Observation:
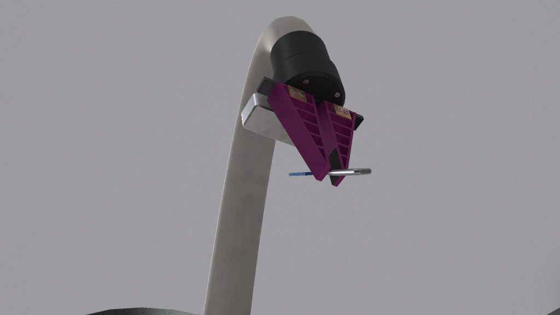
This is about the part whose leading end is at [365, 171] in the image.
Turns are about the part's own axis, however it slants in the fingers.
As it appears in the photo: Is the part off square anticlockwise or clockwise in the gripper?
Anticlockwise
